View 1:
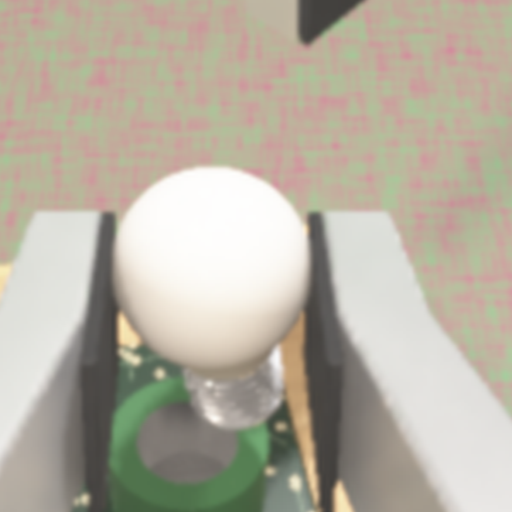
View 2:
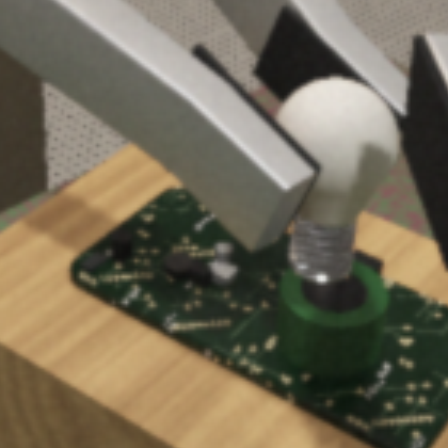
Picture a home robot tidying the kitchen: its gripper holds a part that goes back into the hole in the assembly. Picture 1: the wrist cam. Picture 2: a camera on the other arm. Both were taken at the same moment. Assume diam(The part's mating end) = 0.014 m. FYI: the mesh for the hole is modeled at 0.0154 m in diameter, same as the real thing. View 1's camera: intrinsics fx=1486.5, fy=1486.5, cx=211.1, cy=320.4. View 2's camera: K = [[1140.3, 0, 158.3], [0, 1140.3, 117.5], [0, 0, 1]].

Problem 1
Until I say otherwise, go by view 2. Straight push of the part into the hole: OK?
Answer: No. Tilt the part's top 8.7 deg nearer to the camera, pivoting on its lower end. Shift the part 3.8 mm to the right and 6.4 mm further from the camera. Then slide it straight in.
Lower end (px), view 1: (237, 391)
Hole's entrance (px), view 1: (187, 441)
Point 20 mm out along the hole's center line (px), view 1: (185, 359)
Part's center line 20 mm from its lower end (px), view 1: (220, 313)
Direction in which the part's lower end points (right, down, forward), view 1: [0.12, 0.57, 0.82]
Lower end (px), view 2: (319, 266)
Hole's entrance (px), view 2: (334, 290)
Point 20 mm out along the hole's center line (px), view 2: (342, 220)
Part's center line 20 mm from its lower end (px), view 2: (329, 184)
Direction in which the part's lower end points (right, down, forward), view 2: [-0.05, 0.91, 0.40]
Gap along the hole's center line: 11.6 mm
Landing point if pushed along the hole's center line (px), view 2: (315, 306)
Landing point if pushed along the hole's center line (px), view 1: (236, 437)
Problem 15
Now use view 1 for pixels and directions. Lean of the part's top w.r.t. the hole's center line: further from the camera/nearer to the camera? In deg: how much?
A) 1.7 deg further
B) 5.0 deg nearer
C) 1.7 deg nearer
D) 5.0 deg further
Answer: B
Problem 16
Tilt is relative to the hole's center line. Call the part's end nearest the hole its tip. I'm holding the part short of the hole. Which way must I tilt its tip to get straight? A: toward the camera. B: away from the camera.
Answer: A
